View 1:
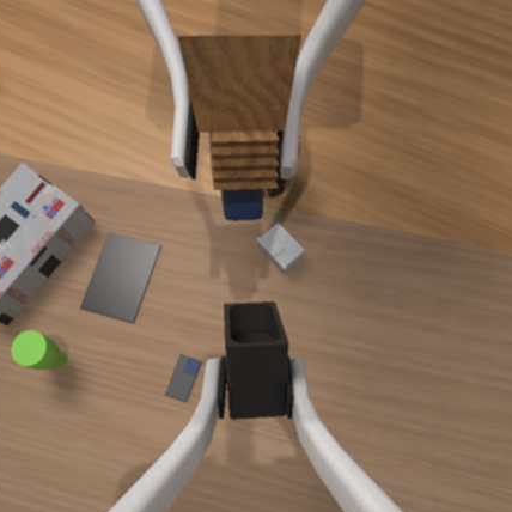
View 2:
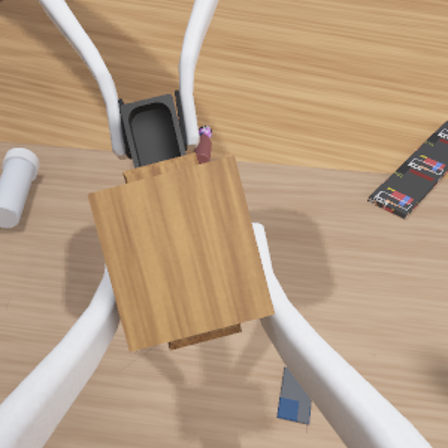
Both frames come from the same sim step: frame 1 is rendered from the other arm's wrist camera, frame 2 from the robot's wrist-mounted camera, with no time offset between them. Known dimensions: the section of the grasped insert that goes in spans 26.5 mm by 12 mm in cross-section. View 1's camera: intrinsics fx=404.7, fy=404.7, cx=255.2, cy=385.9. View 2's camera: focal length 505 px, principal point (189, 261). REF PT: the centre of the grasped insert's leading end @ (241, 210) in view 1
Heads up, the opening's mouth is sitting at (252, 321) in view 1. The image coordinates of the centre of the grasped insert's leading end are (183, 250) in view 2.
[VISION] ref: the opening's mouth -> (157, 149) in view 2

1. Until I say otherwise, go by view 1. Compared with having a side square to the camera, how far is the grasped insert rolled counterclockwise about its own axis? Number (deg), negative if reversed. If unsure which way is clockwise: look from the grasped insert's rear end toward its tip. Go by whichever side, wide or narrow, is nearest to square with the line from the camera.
4.0

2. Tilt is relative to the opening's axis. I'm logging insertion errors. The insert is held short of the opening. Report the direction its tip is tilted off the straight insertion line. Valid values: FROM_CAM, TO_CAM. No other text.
FROM_CAM

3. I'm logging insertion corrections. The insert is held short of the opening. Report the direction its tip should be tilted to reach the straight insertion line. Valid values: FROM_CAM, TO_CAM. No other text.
TO_CAM

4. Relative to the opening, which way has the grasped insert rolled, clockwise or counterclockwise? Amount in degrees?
1.4° counterclockwise

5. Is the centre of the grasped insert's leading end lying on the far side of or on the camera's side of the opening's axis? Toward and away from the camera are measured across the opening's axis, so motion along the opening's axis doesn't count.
Far side

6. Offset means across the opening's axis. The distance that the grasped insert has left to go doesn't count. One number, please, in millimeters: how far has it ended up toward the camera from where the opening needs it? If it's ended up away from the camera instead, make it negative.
-30.8 mm

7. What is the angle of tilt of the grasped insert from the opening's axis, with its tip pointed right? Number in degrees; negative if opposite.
0.1

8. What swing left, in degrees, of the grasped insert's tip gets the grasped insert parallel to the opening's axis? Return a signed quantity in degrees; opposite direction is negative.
0.1

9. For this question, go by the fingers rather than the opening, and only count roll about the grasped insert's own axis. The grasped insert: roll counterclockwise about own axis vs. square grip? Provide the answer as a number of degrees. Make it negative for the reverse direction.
13.4
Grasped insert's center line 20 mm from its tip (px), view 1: (238, 138)
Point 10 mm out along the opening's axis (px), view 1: (252, 288)
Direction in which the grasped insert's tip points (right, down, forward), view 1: [0.01, 0.80, 0.60]
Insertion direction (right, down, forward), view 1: [0.01, 0.84, 0.54]
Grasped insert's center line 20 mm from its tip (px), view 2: (182, 252)
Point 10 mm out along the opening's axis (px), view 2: (155, 145)
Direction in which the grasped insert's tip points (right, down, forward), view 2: [0.00, -0.04, 1.00]
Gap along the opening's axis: 25.5 mm
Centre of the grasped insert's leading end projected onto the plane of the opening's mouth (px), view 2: (183, 243)
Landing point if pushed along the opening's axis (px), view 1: (243, 287)

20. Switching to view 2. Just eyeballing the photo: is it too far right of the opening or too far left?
It's too far right.

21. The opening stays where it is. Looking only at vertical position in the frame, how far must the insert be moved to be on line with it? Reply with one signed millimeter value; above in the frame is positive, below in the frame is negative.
+29.9 mm
